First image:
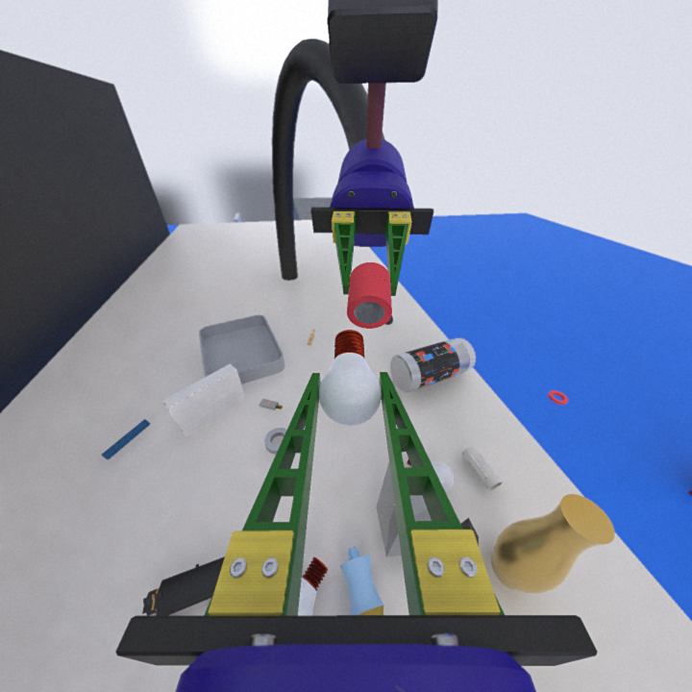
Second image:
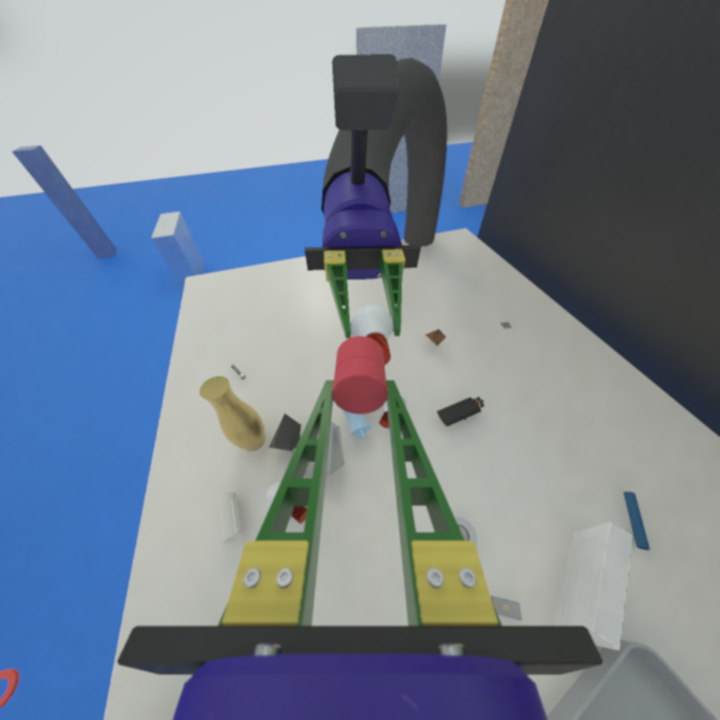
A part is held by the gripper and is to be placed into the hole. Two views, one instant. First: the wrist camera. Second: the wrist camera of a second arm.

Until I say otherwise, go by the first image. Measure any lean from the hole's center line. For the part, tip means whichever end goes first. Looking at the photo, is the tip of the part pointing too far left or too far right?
It's pointing too far left.
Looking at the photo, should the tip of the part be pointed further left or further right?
It should be pointed further right.
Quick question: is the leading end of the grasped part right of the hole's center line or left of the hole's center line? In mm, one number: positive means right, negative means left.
-10.8
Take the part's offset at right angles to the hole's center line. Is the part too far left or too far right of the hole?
left
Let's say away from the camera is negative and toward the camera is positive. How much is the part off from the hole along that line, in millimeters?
-10.4 mm
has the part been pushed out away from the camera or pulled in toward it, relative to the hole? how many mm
pushed out away from the camera, 10.4 mm
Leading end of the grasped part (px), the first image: (349, 338)
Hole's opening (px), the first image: (369, 313)
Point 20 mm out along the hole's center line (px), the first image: (368, 339)
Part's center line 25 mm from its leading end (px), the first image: (349, 374)
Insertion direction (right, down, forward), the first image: [0.07, -0.77, 0.63]
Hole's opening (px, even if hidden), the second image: (359, 355)
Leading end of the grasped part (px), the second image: (377, 358)
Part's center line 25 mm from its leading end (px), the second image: (373, 335)
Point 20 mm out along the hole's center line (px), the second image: (359, 336)
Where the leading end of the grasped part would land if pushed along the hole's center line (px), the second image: (378, 369)
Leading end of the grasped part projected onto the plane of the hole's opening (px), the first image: (350, 324)
